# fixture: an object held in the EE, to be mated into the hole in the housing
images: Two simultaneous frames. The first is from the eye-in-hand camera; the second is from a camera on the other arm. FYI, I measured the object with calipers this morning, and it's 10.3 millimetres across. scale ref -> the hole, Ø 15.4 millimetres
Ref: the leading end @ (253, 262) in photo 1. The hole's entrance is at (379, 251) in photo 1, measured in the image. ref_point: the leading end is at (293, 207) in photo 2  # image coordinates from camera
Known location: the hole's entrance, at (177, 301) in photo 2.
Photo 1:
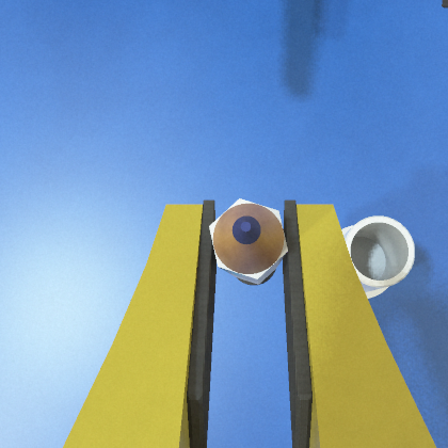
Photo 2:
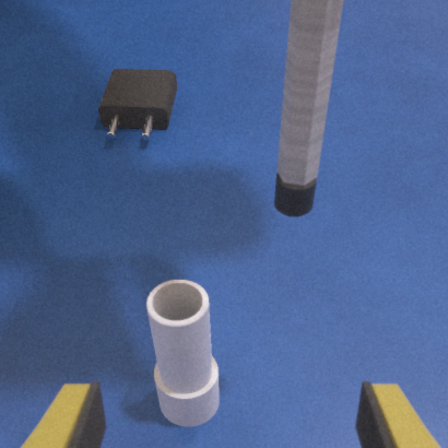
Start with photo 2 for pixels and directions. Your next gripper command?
Tilt the object's rear end 2 degrees nearer to the camera, pivoting on its leading end. Move the object 33.0 mm to the left and 6.8 mm nearer to the camera. Then push it straight in.
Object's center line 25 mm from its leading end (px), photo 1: (252, 257)
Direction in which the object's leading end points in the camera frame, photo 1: [0.01, 0.12, 0.99]
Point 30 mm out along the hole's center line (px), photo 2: (168, 223)
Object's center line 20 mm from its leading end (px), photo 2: (301, 137)
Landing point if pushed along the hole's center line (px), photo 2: (284, 284)
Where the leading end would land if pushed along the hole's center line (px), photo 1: (253, 270)

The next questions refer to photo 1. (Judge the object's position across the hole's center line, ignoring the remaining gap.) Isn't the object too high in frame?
No
